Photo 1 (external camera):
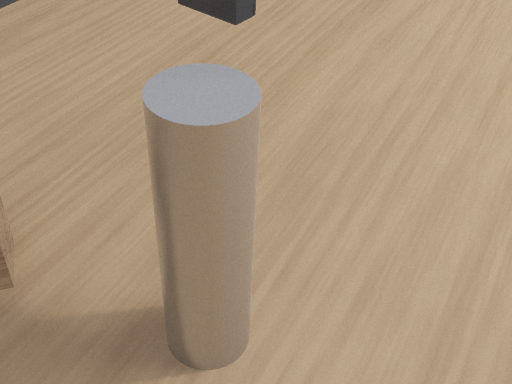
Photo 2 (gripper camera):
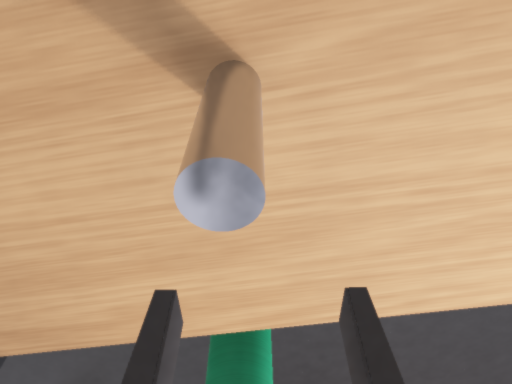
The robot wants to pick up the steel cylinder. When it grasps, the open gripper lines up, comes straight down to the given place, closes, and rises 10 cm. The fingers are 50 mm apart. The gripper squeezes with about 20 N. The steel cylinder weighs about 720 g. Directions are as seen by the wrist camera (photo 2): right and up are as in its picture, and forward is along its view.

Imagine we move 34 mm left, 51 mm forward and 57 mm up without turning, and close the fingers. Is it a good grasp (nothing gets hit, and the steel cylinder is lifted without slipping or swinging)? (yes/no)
no

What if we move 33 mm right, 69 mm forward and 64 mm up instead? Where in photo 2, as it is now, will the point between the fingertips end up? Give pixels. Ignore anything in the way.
(324, 134)

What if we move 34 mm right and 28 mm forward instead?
(348, 283)

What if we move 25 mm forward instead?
(259, 284)
